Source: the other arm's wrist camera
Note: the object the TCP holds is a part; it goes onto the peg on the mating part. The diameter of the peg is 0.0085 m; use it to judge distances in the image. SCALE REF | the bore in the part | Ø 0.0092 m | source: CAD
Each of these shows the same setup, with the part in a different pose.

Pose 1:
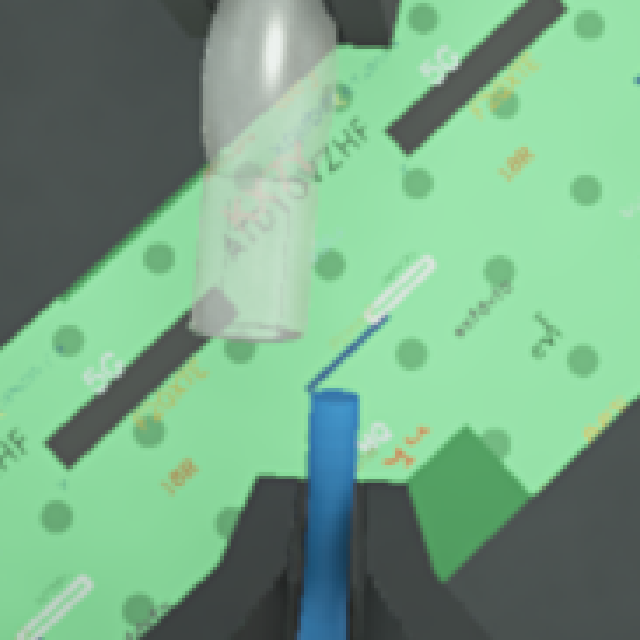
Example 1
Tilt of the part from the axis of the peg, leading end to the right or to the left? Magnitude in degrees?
2.4 deg left

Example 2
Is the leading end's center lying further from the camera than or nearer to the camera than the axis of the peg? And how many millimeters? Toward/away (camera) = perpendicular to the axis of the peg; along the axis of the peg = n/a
9.0 mm nearer

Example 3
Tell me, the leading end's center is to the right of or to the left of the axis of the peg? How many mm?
14.0 mm left

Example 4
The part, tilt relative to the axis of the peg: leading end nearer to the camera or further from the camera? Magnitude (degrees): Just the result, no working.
2.9 deg nearer
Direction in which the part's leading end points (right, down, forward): [-0.09, 1.00, 0.01]

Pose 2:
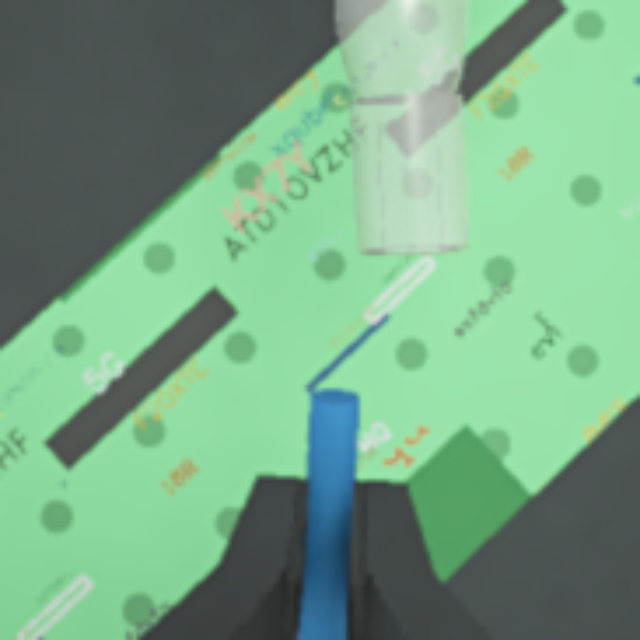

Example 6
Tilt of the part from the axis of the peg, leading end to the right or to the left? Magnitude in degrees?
6.0 deg right

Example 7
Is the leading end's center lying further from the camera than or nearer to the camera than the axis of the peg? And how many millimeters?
6.3 mm nearer

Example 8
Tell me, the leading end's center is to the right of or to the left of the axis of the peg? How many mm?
11.2 mm right

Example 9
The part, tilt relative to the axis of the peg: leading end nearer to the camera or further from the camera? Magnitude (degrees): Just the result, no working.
1.0 deg nearer
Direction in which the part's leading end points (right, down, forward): [0.05, 1.00, 0.05]

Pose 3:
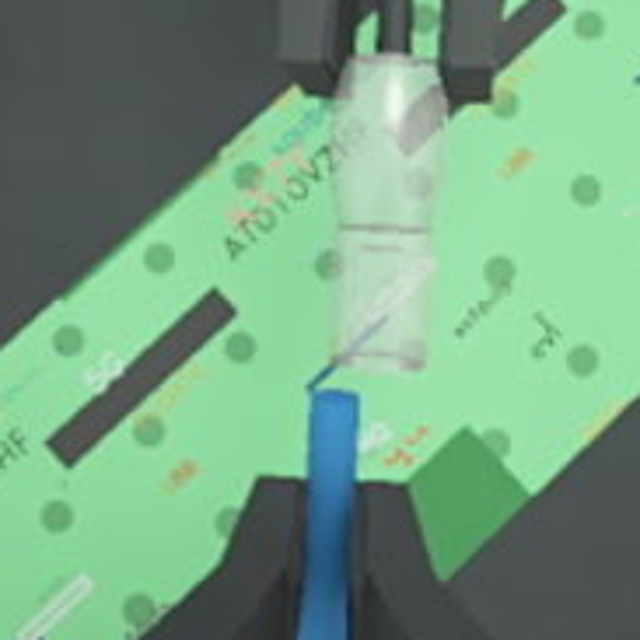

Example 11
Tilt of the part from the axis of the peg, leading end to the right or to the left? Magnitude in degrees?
0.0 deg

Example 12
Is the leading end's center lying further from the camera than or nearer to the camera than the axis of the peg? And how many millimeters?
6.8 mm further

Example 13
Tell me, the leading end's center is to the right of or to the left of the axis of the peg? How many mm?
6.7 mm right

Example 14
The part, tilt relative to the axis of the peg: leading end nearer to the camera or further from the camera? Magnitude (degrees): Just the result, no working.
0.0 deg
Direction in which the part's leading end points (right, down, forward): [-0.05, 1.00, 0.07]

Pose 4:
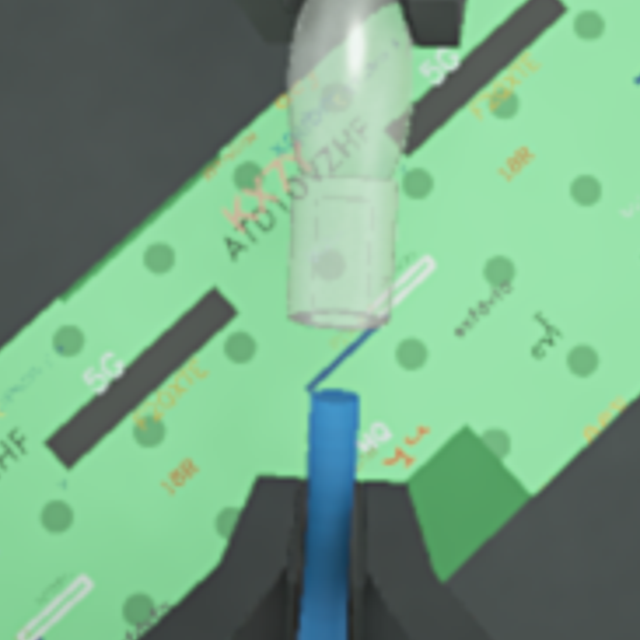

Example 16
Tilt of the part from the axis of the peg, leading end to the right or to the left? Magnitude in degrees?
0.0 deg

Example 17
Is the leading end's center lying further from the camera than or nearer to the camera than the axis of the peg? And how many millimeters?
0.0 mm

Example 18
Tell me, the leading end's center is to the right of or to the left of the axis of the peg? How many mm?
0.0 mm

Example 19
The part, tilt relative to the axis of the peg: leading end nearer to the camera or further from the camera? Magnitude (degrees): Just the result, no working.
0.0 deg
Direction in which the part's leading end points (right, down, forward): [-0.05, 1.00, 0.07]

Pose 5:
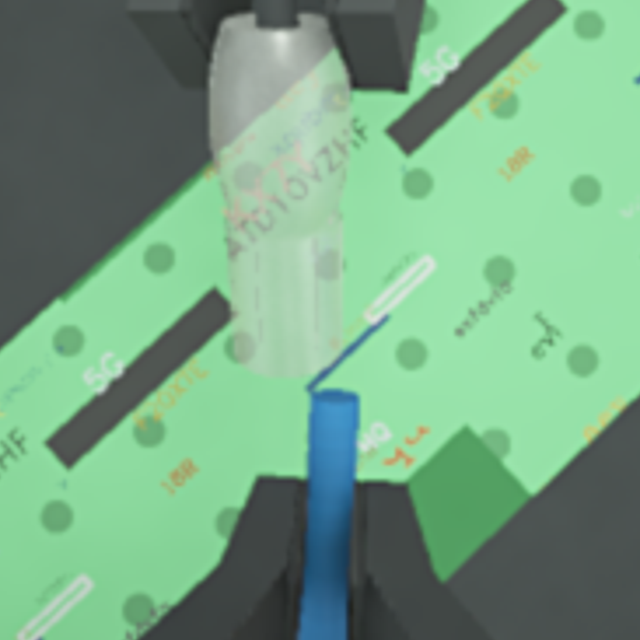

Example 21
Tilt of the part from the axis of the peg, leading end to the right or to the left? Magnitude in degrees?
3.2 deg right

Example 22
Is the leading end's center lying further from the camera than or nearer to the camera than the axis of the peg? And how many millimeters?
2.4 mm nearer

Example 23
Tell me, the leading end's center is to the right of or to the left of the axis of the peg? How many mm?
7.9 mm left

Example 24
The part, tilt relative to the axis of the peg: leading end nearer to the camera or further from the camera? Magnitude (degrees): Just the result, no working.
20.0 deg further
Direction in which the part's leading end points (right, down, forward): [-0.01, 0.91, 0.41]

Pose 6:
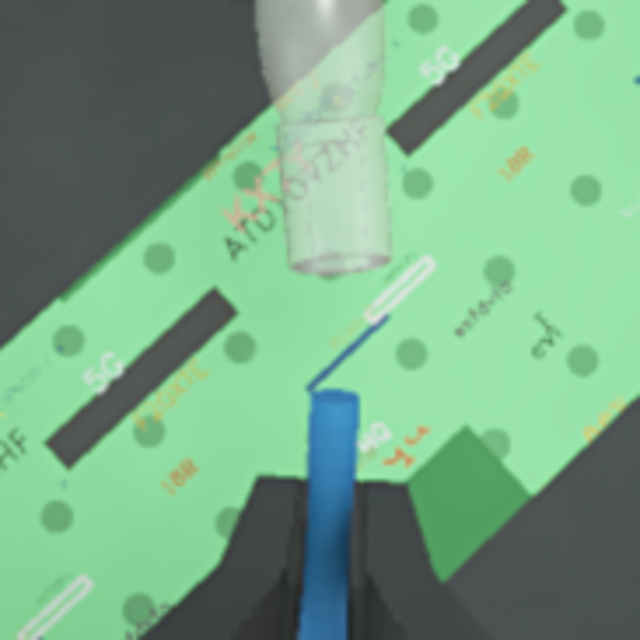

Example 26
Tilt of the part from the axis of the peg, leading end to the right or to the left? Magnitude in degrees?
7.3 deg right

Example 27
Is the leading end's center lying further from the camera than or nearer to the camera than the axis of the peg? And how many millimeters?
0.1 mm further

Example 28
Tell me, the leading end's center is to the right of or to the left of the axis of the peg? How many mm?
0.1 mm left

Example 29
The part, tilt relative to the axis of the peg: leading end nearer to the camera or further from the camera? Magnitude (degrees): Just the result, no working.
4.8 deg further
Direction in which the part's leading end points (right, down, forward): [0.07, 0.99, 0.15]

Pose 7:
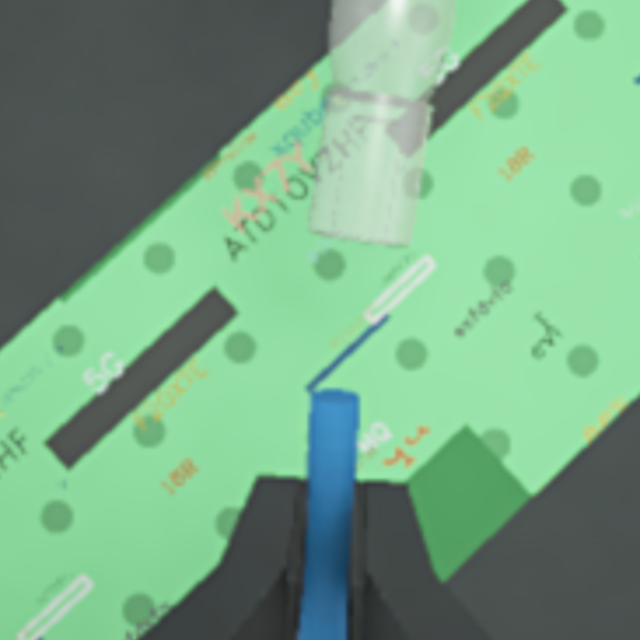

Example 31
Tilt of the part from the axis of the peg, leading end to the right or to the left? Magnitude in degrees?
5.9 deg left

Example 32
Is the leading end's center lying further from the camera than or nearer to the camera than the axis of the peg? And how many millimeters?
2.5 mm further

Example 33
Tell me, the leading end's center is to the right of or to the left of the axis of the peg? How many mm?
2.5 mm right

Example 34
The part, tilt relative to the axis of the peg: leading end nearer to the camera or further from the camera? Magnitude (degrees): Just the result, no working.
2.1 deg nearer
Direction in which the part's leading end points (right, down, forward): [-0.15, 0.99, 0.03]

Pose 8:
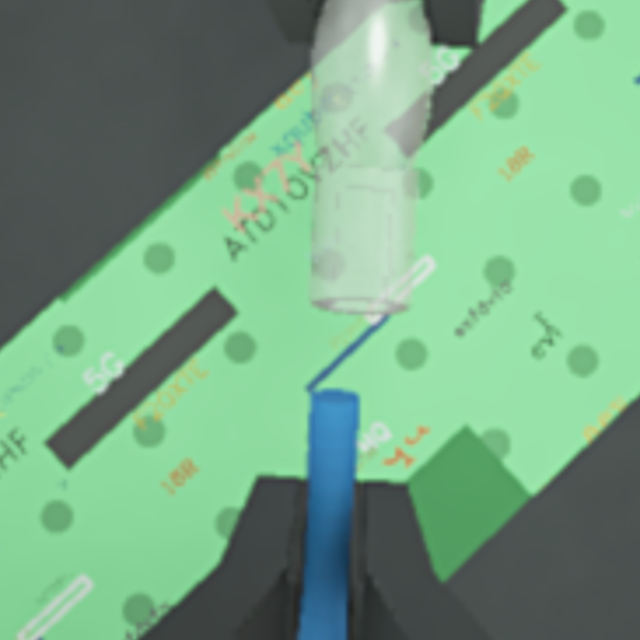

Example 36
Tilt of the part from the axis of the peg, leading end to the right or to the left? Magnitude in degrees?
0.0 deg

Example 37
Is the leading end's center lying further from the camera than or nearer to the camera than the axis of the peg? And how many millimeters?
4.0 mm further

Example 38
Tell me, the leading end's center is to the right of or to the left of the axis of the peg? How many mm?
3.4 mm right

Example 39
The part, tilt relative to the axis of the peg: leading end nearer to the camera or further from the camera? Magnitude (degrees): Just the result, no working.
0.0 deg
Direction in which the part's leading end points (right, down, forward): [-0.05, 1.00, 0.07]
